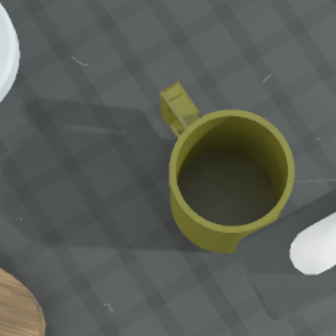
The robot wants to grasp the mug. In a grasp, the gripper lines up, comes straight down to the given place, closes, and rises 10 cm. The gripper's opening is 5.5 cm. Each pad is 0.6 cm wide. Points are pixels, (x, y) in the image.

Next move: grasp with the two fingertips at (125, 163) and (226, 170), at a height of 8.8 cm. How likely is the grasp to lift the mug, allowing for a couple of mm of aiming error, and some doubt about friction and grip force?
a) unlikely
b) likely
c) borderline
c
